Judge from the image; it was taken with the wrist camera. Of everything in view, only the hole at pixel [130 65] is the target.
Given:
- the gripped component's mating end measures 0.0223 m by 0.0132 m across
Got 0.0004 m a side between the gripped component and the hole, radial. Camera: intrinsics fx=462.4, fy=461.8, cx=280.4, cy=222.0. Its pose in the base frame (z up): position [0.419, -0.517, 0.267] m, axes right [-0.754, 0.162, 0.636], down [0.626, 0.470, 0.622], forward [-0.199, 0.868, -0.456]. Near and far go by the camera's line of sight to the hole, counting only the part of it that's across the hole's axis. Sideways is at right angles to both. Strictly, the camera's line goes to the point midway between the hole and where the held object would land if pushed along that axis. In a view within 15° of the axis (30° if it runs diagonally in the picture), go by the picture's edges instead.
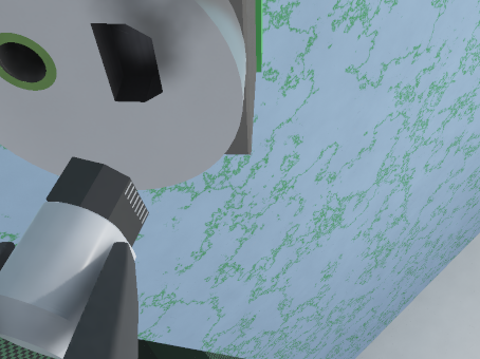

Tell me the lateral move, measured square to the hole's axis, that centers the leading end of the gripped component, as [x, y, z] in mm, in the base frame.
[-3.8, -13.3, 0.4]
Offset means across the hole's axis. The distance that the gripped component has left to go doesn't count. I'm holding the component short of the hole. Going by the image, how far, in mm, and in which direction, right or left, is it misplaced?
5.5 mm, right
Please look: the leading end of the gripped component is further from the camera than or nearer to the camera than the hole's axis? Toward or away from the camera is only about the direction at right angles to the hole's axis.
Further
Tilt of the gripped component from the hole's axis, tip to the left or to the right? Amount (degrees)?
Right, 10°
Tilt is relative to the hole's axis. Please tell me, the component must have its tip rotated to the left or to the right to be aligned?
To the left.
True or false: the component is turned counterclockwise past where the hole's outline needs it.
True
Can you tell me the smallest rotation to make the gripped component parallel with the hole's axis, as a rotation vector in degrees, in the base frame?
[3, -17, -6]
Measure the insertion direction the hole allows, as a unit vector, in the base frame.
[-0.62, 0.16, -0.77]
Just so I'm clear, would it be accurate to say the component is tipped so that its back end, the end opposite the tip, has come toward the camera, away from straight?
No
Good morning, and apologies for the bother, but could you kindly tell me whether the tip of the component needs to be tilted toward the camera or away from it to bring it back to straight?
Away
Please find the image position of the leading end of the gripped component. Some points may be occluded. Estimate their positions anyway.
x=115, y=189
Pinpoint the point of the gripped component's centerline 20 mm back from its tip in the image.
x=76, y=262
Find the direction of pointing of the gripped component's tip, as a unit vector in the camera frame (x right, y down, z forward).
[0.28, -0.84, 0.46]
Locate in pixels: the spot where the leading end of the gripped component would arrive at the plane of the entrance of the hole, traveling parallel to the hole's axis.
x=139, y=108
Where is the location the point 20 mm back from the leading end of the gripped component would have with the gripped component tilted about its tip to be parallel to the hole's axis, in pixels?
x=95, y=258
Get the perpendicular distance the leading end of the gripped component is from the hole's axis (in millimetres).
13.8 mm
